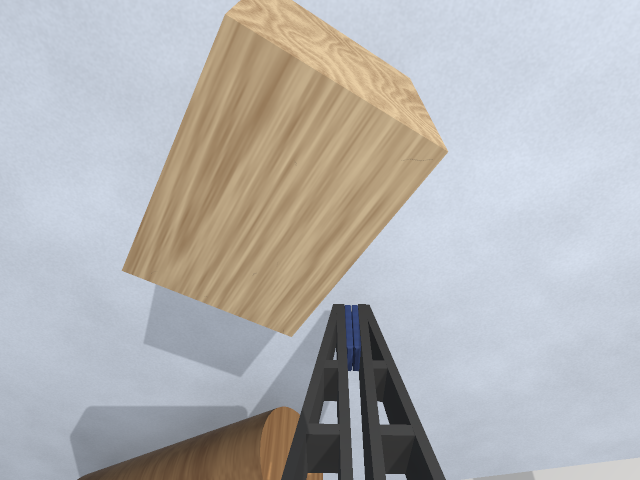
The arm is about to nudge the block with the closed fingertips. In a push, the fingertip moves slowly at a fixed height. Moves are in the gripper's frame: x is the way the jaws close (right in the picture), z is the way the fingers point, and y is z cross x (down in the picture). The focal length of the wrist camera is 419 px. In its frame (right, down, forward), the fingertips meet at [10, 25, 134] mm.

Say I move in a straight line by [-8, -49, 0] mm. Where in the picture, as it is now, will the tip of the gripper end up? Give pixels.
[327, 182]

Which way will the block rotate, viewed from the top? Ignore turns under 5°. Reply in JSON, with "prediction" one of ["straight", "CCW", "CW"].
{"prediction": "straight"}
